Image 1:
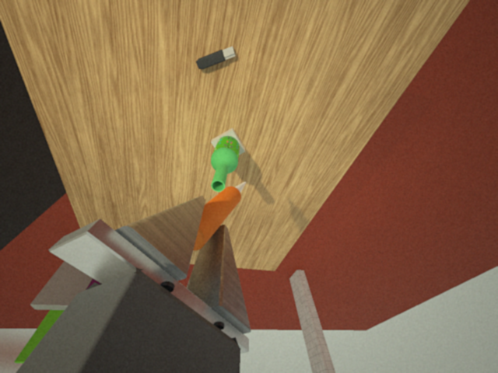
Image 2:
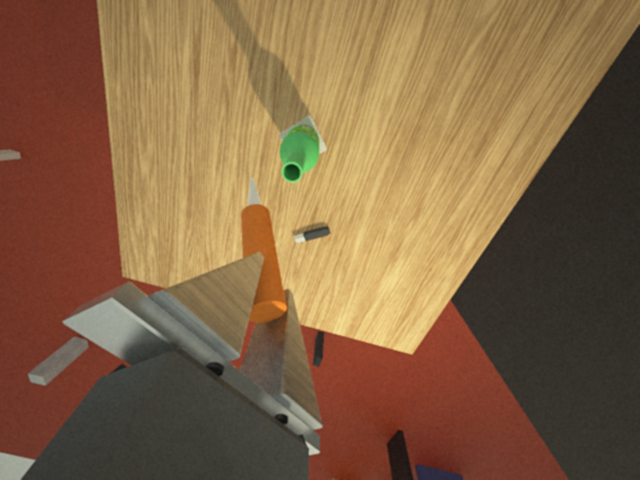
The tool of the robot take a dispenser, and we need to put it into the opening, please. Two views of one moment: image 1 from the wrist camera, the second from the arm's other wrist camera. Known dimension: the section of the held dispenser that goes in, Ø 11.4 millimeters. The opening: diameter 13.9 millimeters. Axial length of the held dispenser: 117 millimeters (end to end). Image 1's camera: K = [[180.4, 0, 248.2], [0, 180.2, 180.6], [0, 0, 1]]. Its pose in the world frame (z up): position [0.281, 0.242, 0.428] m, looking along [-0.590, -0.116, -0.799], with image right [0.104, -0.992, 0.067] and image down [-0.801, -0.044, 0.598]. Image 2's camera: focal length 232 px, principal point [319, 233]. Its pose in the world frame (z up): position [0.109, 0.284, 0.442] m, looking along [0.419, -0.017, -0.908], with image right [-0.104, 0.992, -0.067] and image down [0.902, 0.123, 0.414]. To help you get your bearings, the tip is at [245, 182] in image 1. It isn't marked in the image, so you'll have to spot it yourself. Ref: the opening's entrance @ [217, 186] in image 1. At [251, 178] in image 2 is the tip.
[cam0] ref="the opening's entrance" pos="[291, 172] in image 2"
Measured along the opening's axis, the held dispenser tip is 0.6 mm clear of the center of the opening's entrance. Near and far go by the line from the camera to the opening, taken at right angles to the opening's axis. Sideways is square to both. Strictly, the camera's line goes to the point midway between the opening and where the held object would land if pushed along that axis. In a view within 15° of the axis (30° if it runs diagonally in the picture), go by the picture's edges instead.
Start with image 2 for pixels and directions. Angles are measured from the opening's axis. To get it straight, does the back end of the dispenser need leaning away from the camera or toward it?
Toward the camera

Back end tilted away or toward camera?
away
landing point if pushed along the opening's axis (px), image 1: [245, 182]
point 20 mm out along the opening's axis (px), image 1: [215, 195]
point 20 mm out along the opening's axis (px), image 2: [288, 180]
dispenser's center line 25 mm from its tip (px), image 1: [238, 189]

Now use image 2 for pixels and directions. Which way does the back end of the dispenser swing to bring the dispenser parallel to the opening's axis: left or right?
left

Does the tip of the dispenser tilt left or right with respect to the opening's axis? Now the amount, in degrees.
21° left
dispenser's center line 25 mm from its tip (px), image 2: [253, 197]
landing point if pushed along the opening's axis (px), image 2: [252, 178]

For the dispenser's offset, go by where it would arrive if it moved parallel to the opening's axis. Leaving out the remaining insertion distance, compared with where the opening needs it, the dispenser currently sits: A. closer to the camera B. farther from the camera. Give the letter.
B

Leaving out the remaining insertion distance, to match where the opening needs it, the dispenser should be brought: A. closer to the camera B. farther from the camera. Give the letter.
A

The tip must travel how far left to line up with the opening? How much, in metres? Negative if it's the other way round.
-0.0236

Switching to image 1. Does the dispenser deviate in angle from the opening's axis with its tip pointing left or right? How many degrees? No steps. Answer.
17° right

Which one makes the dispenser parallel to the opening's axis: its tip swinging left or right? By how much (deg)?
17° left

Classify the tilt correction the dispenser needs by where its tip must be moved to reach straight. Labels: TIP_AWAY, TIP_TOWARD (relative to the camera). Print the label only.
TIP_TOWARD
